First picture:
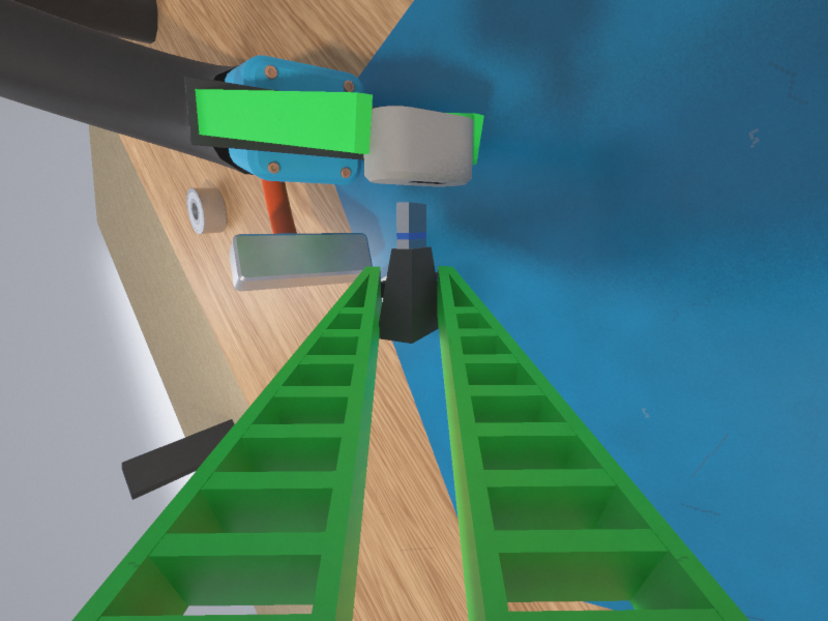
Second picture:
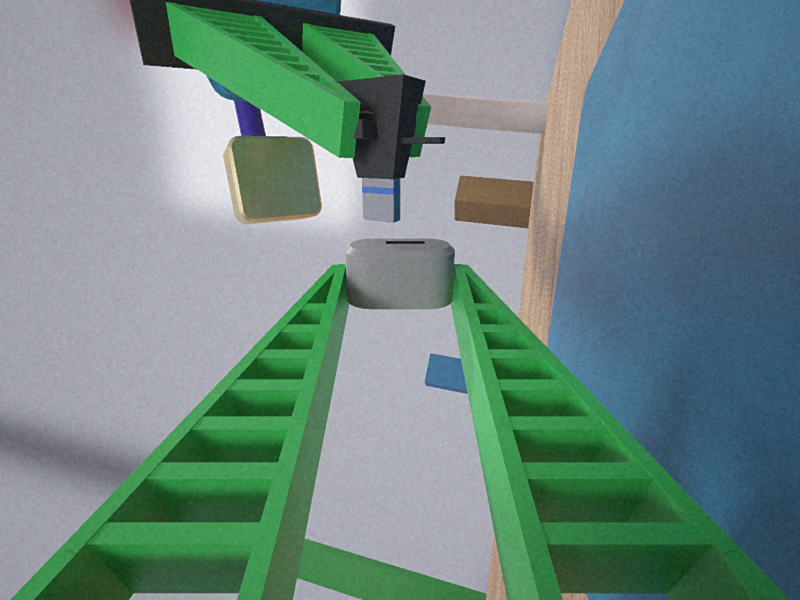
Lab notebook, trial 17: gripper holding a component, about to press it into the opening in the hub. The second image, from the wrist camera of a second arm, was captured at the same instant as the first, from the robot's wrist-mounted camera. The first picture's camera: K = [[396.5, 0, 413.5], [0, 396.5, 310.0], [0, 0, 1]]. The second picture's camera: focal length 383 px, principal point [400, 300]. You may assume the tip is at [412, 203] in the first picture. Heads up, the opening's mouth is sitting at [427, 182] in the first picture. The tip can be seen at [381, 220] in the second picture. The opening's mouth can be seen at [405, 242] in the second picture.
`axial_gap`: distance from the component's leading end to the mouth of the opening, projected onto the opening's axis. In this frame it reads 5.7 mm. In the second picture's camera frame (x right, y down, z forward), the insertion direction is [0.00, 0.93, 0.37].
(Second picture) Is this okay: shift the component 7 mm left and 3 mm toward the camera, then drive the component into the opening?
Not yet. That move goes the wrong way. Roll the component 32 degrees counterclockwise, as seen from its tail end. Move the component 7 mm right and 3 mm toward the camera. Then push it straight in.
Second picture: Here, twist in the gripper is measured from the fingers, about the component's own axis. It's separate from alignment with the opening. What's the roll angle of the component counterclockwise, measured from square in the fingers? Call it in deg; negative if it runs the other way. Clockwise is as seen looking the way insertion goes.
28
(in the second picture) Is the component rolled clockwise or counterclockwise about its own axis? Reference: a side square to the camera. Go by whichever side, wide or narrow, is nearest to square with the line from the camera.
clockwise
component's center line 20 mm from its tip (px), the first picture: [412, 280]
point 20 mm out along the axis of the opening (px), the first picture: [427, 257]
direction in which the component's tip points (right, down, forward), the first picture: [0.00, -0.98, -0.21]
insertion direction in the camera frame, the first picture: [0.00, -0.98, -0.21]
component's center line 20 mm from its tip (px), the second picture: [380, 143]
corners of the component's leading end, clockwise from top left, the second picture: [364, 219], [370, 217], [399, 221], [392, 222]
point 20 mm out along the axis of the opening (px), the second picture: [405, 167]
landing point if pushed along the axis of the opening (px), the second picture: [381, 240]
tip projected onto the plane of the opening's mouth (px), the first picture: [411, 180]
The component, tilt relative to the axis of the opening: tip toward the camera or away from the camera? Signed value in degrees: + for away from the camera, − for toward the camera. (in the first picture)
0
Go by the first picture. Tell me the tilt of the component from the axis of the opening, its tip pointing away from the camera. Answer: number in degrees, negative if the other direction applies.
0
